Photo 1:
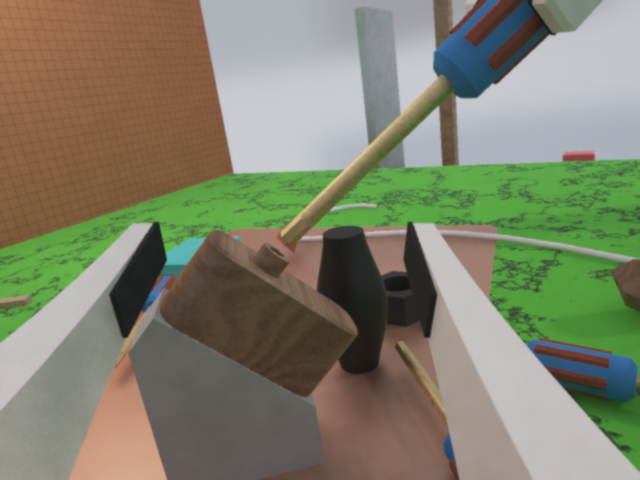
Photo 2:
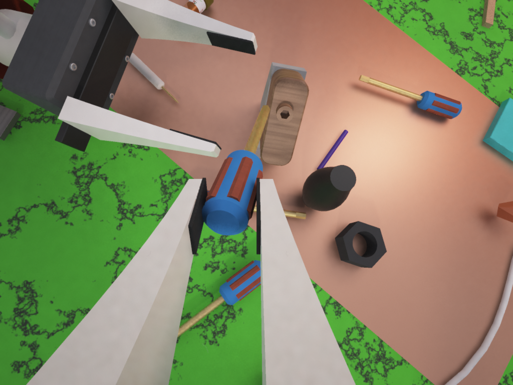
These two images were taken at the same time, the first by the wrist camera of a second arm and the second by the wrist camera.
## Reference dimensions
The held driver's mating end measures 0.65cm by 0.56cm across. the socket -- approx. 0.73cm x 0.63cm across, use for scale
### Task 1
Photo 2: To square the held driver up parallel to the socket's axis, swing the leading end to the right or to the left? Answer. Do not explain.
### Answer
Left
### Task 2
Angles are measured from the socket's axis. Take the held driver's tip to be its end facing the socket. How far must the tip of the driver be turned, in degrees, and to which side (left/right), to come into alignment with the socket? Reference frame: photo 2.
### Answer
10.8 degrees, left
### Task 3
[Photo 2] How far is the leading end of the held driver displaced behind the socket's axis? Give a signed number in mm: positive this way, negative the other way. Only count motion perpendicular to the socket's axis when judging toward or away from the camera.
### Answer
-10
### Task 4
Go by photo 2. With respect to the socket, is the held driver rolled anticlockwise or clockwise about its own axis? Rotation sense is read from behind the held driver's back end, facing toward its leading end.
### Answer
Anticlockwise
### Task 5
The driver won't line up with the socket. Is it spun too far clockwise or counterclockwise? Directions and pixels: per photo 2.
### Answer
It's spun 9.9° too far counterclockwise.
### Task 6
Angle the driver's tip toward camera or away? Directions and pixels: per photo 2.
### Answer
away
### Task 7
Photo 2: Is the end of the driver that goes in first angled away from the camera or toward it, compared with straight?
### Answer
toward
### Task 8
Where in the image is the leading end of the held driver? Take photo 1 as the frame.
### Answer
[286, 239]
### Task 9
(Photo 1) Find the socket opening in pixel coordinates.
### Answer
[277, 252]
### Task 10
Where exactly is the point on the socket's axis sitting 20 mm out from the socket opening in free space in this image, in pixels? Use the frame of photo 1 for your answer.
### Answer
[308, 210]
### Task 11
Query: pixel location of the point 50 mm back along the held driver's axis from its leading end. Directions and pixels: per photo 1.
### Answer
[393, 135]
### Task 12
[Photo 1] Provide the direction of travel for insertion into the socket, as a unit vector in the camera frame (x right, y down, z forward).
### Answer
[-0.60, 0.79, 0.12]
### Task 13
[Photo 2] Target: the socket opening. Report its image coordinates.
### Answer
[284, 114]
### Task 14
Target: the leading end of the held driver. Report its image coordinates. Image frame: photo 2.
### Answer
[265, 108]
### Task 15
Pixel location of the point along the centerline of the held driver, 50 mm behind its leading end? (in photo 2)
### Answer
[253, 142]
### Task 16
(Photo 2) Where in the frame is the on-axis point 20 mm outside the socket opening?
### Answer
[287, 123]
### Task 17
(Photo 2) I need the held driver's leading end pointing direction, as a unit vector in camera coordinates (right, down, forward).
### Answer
[0.17, -0.60, 0.78]
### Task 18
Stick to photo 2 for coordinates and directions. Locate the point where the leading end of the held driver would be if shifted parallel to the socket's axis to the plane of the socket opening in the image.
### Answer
[265, 105]
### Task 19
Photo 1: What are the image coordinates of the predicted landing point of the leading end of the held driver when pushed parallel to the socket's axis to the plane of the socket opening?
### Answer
[271, 259]
